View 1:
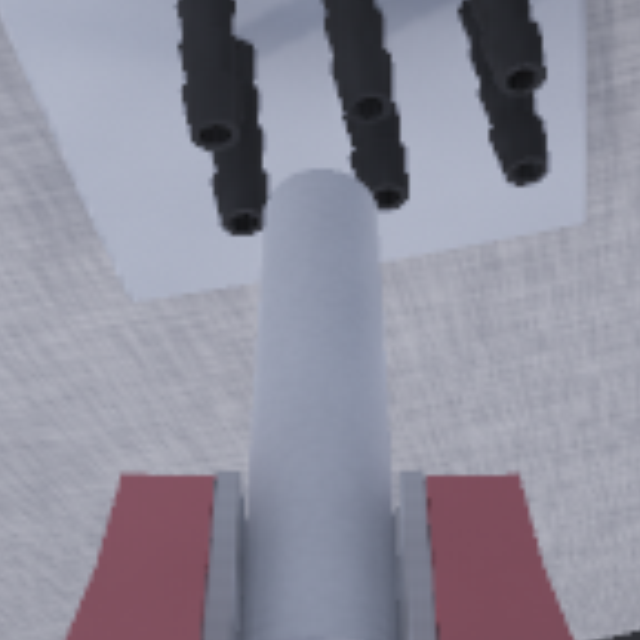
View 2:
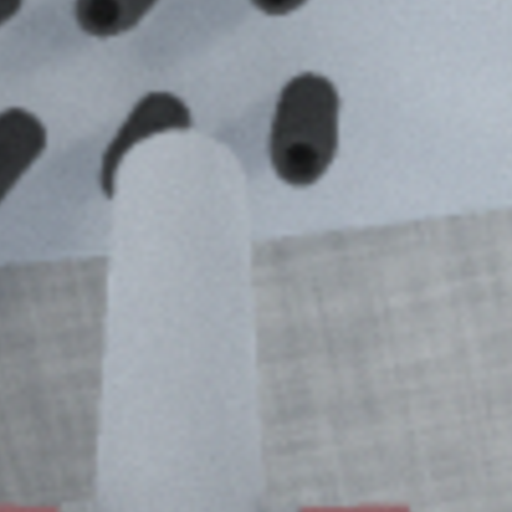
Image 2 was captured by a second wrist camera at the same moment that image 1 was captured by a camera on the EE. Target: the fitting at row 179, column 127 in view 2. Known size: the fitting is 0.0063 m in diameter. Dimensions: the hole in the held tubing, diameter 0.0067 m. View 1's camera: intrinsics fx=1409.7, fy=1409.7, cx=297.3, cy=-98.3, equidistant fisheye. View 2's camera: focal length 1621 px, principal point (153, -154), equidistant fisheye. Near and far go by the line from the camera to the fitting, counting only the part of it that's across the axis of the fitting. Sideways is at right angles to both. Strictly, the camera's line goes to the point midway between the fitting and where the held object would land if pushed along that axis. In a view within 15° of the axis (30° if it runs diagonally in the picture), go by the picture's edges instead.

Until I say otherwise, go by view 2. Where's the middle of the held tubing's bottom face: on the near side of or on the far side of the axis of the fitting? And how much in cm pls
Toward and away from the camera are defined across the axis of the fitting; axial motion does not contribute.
0.48 cm to the near side
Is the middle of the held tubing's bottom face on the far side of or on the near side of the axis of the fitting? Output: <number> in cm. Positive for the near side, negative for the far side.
0.48
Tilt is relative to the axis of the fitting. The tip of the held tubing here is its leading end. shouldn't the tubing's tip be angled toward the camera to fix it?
no
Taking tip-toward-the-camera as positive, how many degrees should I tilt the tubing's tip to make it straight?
-15.1 degrees
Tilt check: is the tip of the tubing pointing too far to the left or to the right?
left
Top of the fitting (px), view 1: (368, 108)
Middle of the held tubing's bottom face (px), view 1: (321, 214)
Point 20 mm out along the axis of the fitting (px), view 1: (398, 277)
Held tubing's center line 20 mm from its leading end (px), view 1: (320, 350)
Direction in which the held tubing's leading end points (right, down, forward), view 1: [0.02, -0.38, 0.93]
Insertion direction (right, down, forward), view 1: [-0.10, -0.66, 0.75]
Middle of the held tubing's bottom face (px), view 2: (180, 184)
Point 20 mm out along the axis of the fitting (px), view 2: (90, 243)
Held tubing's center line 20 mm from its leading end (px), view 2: (180, 339)
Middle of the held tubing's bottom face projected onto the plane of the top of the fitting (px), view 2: (193, 154)
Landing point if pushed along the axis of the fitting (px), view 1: (309, 129)
